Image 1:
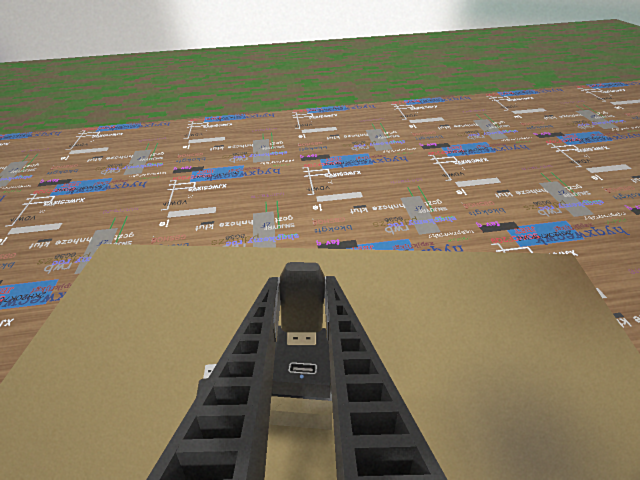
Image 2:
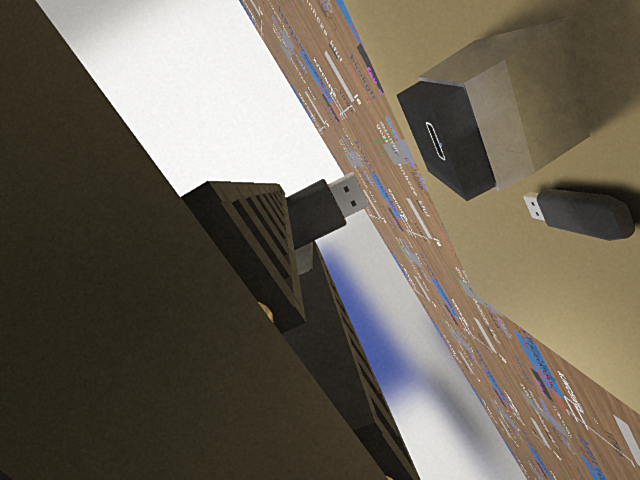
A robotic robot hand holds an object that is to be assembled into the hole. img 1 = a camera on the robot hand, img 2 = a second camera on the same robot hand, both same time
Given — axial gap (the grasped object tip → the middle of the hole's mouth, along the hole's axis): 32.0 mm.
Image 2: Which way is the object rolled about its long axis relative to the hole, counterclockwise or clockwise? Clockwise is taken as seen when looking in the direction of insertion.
counterclockwise
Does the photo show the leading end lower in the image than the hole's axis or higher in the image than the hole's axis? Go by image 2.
lower
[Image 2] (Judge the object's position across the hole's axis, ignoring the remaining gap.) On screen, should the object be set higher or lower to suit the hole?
higher
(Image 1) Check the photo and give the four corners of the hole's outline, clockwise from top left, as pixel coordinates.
(291, 363), (315, 365), (315, 373), (289, 371)
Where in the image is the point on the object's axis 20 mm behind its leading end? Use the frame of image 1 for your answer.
(302, 310)
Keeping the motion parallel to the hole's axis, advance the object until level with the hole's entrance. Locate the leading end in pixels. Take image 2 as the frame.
(444, 142)
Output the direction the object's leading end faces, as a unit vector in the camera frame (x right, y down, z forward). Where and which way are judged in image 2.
[0.89, -0.43, -0.16]
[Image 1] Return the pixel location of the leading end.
(301, 341)
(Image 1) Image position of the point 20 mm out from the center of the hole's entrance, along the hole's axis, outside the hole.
(301, 343)
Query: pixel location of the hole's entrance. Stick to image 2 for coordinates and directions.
(435, 141)
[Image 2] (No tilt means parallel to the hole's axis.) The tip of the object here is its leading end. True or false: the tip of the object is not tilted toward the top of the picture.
True
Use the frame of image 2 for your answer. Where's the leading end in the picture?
(361, 188)
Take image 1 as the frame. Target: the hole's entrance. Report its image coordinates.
(302, 368)
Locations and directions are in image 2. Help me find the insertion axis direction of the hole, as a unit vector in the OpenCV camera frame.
[0.87, -0.47, -0.16]
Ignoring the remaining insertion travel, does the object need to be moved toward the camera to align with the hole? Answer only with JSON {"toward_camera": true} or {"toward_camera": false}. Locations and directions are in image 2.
{"toward_camera": false}
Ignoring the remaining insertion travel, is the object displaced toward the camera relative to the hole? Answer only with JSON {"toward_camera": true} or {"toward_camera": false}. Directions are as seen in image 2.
{"toward_camera": true}
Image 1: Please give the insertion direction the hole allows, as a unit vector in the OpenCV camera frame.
[0.01, 0.85, 0.52]
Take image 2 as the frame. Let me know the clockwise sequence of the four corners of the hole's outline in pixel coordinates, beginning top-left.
(426, 123), (431, 125), (444, 159), (439, 155)
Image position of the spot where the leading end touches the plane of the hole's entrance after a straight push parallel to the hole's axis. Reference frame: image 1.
(303, 383)
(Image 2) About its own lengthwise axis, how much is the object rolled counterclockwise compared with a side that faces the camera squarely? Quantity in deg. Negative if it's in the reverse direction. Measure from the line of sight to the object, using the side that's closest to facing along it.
-16
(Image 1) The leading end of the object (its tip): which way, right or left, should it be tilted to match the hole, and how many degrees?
Right, 2°
